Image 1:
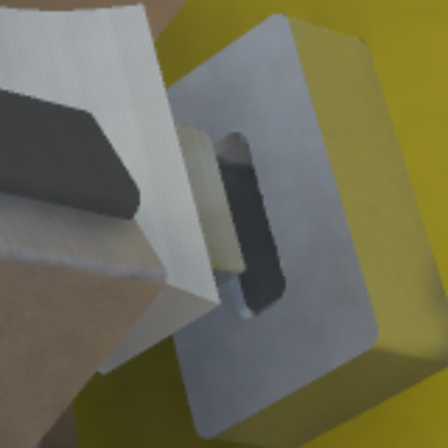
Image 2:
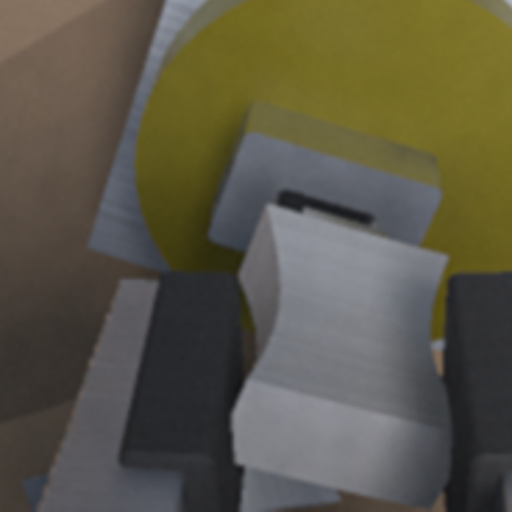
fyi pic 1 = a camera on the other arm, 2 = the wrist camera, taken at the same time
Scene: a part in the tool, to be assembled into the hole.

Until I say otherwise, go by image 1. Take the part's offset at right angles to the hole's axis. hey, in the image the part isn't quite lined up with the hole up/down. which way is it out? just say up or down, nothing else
up

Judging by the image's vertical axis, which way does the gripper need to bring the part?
Down

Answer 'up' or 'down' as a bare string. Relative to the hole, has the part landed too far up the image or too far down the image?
up

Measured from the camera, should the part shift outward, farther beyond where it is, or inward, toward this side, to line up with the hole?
Outward

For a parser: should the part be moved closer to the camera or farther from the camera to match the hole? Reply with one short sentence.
It should be moved farther from the camera.

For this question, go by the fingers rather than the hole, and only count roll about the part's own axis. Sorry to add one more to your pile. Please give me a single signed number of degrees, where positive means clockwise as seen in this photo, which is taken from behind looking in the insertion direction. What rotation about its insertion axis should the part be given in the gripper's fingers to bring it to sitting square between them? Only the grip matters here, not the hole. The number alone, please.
-19

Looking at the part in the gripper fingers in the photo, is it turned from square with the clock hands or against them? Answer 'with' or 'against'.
with

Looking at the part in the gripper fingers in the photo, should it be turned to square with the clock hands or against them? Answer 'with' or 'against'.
against
